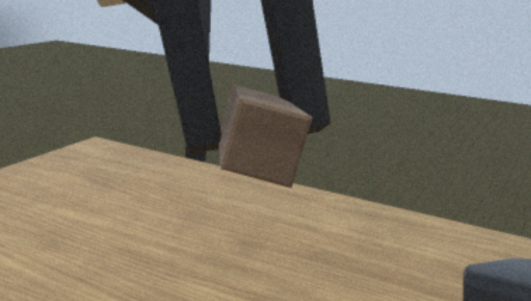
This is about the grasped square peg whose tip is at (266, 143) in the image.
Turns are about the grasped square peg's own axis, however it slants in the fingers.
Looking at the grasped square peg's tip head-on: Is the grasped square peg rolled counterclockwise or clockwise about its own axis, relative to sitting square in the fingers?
Clockwise
